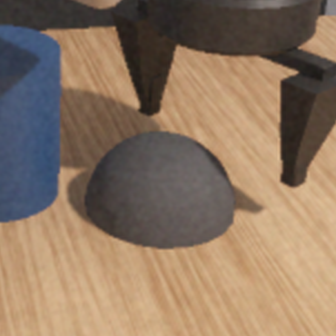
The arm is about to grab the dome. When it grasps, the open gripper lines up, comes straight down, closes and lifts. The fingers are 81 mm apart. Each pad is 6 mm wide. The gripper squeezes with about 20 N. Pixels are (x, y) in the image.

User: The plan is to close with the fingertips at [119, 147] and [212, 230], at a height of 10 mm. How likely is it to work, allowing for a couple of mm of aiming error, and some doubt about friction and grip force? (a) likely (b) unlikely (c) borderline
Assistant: a
